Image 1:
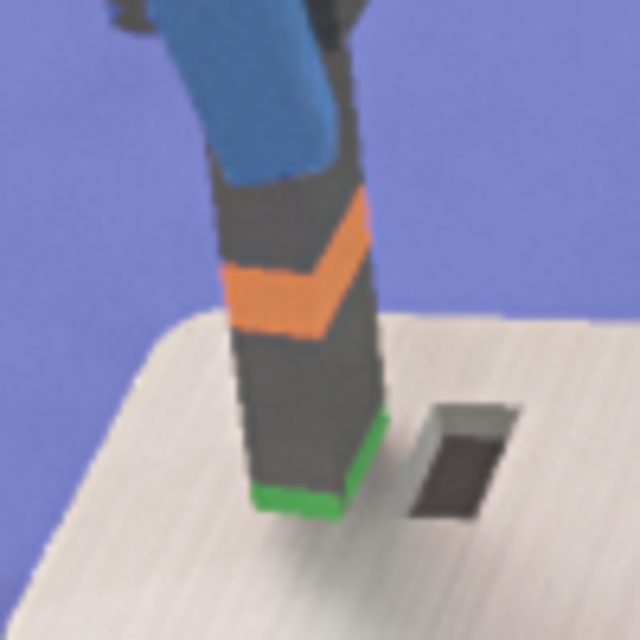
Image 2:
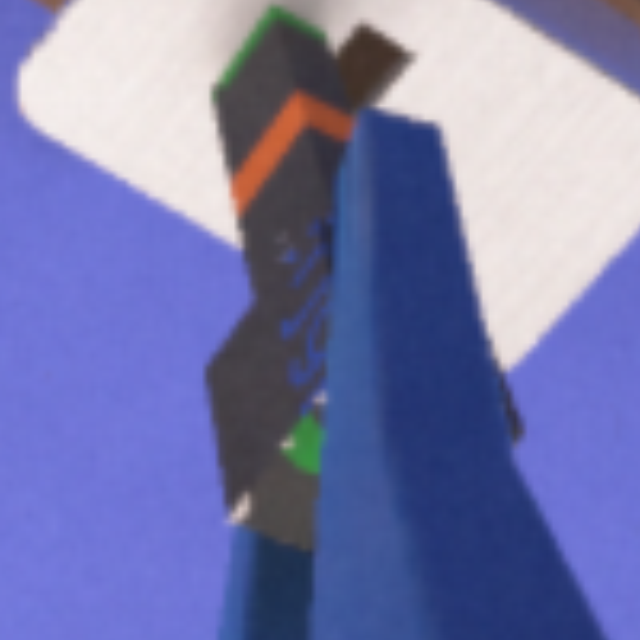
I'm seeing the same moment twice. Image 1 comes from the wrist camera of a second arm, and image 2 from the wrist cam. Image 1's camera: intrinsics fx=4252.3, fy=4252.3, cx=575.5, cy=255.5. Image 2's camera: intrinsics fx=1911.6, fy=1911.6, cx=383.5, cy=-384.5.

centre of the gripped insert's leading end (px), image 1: (321, 466)
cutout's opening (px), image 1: (453, 460)
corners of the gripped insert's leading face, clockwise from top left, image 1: (303, 413), (389, 424), (340, 522), (252, 509)
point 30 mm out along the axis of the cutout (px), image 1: (341, 103)
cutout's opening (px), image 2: (355, 79)
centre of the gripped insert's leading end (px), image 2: (267, 61)
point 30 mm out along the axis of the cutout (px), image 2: (360, 291)
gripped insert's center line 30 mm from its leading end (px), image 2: (322, 264)
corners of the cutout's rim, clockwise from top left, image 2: (361, 20), (418, 56), (349, 137), (293, 102)
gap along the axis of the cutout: 1 mm
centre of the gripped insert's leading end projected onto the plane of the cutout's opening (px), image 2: (268, 54)
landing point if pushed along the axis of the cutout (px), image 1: (326, 480)

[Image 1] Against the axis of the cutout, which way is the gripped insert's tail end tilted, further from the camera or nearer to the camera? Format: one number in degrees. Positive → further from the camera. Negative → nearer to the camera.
2

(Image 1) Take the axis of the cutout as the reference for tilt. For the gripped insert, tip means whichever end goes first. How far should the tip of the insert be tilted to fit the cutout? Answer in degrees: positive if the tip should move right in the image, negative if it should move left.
+10°

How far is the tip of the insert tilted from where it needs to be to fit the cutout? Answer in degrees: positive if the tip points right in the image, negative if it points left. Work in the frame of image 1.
-10°

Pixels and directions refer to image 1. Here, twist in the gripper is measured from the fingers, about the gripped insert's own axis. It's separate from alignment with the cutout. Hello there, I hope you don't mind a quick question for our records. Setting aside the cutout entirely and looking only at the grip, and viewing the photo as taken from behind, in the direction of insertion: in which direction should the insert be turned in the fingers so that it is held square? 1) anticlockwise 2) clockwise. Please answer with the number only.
1

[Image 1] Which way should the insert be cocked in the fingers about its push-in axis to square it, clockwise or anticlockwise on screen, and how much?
anticlockwise, 18°

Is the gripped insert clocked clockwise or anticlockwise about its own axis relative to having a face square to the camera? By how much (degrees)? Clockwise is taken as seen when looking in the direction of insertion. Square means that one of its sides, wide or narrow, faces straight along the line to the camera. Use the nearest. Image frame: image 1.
clockwise, 22 deg

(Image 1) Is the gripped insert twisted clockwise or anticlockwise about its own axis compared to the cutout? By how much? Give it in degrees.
anticlockwise, 2 deg
